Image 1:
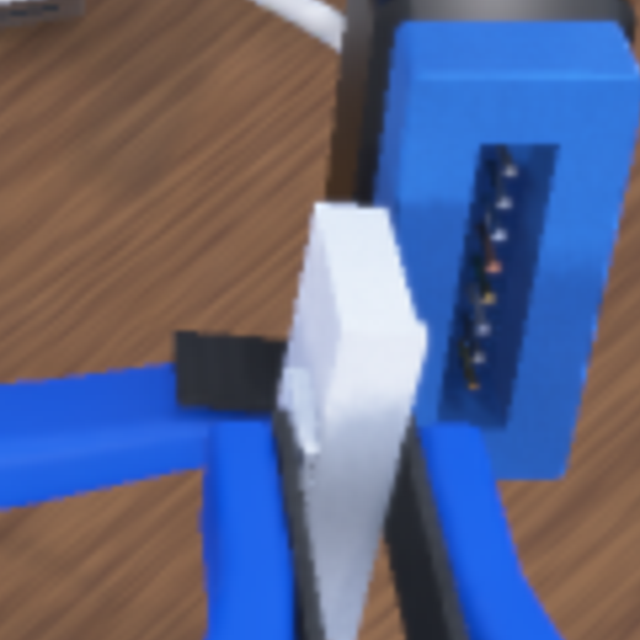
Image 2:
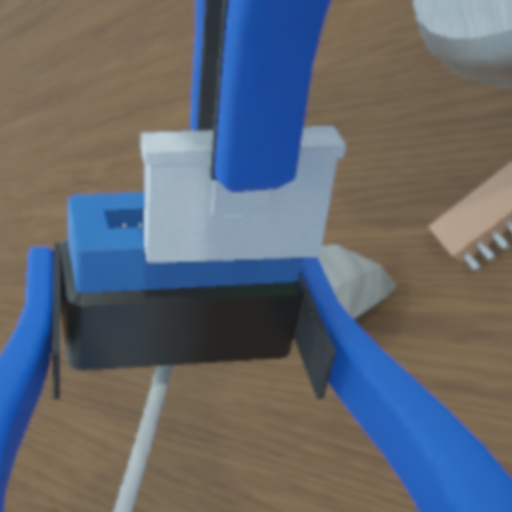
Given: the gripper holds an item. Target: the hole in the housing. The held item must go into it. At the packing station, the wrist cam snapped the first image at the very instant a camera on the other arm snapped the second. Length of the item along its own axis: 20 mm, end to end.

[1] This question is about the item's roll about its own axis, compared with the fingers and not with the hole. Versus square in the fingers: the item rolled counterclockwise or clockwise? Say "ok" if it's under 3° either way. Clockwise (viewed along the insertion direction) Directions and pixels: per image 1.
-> clockwise
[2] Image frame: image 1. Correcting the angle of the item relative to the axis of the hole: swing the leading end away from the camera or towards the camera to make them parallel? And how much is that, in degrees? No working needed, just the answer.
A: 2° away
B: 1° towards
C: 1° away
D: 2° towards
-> D
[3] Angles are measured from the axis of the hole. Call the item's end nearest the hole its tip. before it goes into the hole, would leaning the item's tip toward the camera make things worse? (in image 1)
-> no
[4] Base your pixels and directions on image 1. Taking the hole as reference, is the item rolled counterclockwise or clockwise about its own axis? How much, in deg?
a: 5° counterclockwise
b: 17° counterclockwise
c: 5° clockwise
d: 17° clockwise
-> c
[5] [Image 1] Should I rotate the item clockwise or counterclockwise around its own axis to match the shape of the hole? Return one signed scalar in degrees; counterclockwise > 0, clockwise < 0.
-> 5
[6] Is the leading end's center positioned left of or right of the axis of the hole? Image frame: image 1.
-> left
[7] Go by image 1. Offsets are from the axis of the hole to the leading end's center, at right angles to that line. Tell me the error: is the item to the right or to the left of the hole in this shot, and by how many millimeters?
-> To the left, 14.4 millimeters
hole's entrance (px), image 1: (493, 293)
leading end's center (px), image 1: (320, 349)
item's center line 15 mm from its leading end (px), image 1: (341, 456)
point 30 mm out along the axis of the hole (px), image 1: (565, 534)
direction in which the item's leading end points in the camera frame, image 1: [0.03, -0.57, 0.82]
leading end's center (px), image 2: (229, 250)
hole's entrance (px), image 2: (183, 215)
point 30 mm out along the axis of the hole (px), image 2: (200, 52)
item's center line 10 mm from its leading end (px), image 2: (235, 197)
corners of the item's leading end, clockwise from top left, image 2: (144, 243), (309, 237), (319, 257), (147, 263)
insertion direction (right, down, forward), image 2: [0.00, 0.83, 0.56]
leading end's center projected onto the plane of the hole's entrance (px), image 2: (228, 259)
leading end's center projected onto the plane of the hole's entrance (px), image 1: (318, 336)
